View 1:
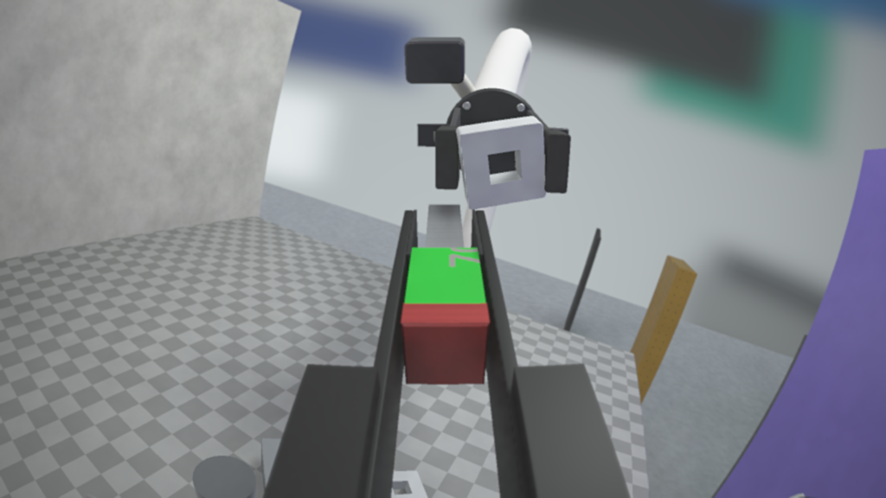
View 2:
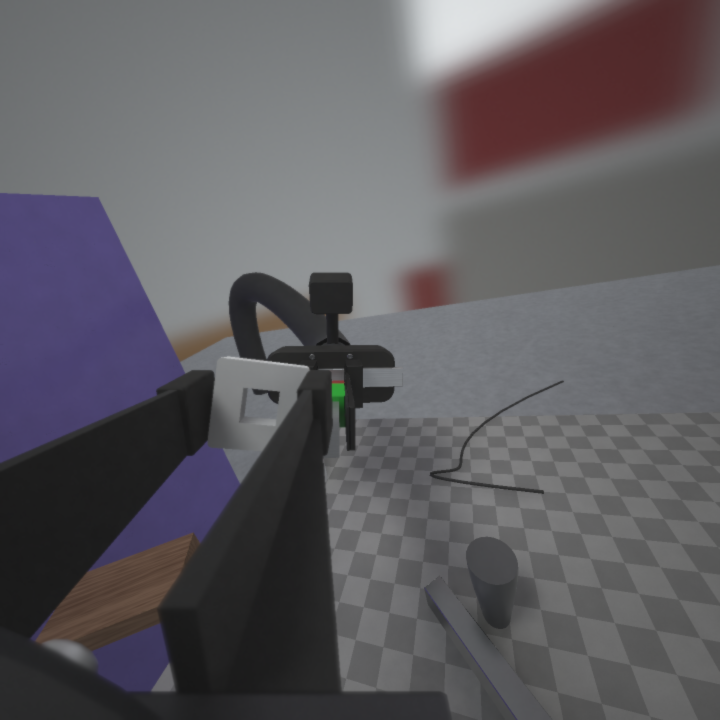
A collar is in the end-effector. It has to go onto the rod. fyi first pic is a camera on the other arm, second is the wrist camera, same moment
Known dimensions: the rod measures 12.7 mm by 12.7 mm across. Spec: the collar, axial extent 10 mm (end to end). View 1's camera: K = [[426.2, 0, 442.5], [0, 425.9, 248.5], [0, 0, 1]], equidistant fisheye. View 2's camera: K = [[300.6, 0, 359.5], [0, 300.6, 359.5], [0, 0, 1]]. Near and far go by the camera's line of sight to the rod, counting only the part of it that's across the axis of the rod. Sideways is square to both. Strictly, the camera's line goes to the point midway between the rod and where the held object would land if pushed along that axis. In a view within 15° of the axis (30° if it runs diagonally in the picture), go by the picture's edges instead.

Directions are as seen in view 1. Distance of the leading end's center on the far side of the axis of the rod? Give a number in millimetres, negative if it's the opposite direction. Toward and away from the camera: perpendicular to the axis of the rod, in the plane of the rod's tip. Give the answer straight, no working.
-15.5
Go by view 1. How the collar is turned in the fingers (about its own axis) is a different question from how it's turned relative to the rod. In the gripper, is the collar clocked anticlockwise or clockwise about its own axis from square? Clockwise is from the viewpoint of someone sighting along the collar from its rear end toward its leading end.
Clockwise
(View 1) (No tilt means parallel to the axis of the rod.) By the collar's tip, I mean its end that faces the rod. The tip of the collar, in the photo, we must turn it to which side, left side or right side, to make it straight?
left
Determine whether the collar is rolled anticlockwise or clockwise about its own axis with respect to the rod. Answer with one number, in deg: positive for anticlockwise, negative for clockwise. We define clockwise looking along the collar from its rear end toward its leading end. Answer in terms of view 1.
-9
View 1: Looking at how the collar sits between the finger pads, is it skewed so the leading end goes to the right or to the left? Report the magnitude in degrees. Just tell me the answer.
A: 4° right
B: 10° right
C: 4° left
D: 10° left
B
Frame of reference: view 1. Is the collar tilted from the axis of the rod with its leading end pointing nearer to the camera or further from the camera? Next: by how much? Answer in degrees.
6° further
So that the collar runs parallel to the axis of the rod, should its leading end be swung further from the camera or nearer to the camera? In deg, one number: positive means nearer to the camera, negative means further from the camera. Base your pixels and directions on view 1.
6
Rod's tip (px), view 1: (444, 218)
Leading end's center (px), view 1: (505, 167)
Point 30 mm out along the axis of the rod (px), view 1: (444, 193)
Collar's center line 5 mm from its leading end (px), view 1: (502, 163)
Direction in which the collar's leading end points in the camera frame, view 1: [0.10, 0.54, -0.84]
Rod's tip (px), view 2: (325, 444)
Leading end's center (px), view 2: (263, 401)
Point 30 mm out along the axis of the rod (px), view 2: (321, 482)
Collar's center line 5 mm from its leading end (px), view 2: (261, 404)
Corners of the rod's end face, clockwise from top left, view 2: (310, 431), (339, 430), (339, 457), (310, 458)
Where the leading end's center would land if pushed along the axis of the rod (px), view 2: (265, 399)
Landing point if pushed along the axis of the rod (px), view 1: (506, 170)
